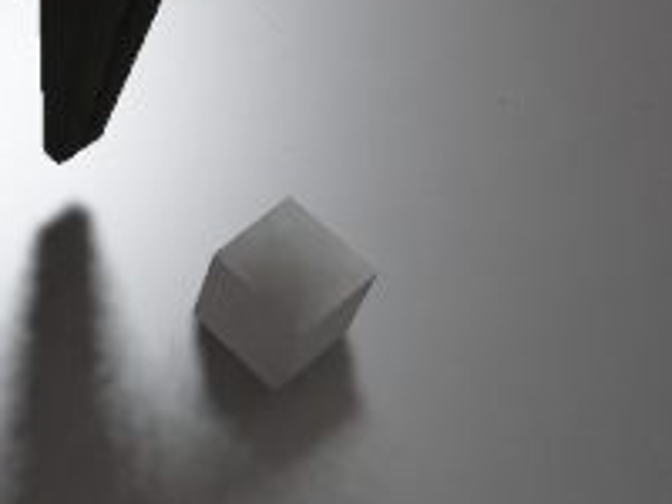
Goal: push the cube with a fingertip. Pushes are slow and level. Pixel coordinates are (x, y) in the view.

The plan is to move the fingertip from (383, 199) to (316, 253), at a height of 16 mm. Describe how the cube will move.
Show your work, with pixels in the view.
In the view, it goes mostly left.
The center of mass is at (282, 293). Projected to the push's height, it's at (290, 274).
The push's line passes through the center of mass.
Pushing left, through the center of mass, slides it with almost no turn.
Answer: It slides along with almost no turn.
